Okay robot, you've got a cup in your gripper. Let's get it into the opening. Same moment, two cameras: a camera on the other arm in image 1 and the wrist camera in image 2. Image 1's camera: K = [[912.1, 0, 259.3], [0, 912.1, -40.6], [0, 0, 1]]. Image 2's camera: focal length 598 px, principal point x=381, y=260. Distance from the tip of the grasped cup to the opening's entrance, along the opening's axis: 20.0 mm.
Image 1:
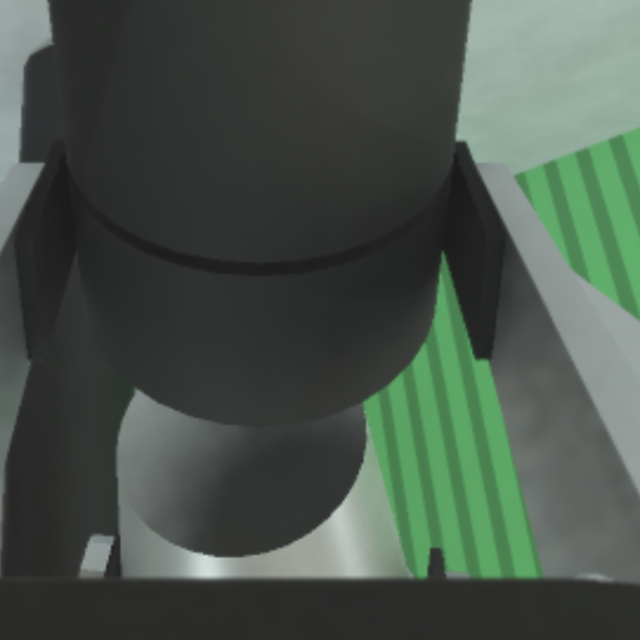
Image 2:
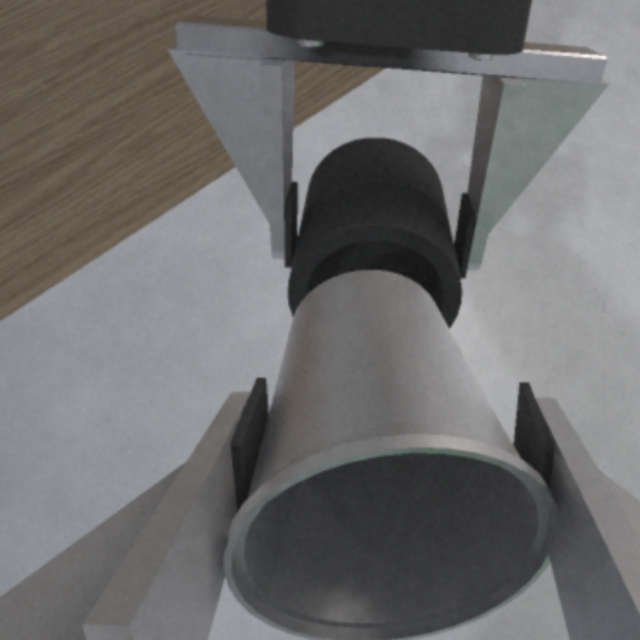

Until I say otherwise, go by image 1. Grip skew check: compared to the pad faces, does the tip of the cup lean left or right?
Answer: left
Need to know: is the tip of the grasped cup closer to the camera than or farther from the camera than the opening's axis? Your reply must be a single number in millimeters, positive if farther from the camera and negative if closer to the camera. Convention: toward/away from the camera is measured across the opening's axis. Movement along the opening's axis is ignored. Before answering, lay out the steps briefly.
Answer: Image 1: tip at x=241, y=430, opening at x=259, y=271
Image 2: tip at x=366, y=332, opening at x=374, y=299
Let g be the gap along the axis, d the offset away from image 1's camera, and s the offset to the right in image 1
s ≈ -2.4 mm
In image 1 it looks 18.8 mm out along the axis: 0.71 g - 0.71 d - 0.01 s = 18.8
In image 2 it looks 6.8 mm out along the axis: 0.61 g + 0.79 d + 0.07 s = 6.8
Solving: g = 19.9 mm, d = -6.5 mm
So: -6.5
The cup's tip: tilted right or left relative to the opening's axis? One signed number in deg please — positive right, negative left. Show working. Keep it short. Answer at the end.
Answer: Tip at x=241, y=430
20 mm back along its center line: x=257, y=531
If it were straight, that would be at x=242, y=529
The difference has a component of 14.5 px right
At about 7.42 px/mm, that's 14.5 / 7.42 = 2.0 mm
Its back end leans asin(2.0 / 20) = 6° that way, so its tip points left
So: -6
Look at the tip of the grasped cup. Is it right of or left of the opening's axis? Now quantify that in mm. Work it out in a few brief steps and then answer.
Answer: Tip at x=241, y=430, opening at x=259, y=271
Gap along the axis ≈ 20.0 mm
Pushed straight in, it lands at x=239, y=314
Its miss has a component of 20.1 px left
Scale that way ≈ 8.41 px/mm
Offset = 20.1 / 8.41 = 2.4 mm
So: 2.4 mm left
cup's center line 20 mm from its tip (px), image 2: x=375, y=402
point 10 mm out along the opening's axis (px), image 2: x=374, y=326
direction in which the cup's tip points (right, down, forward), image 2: [-0.11, -0.54, 0.83]
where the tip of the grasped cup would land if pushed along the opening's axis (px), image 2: x=367, y=276
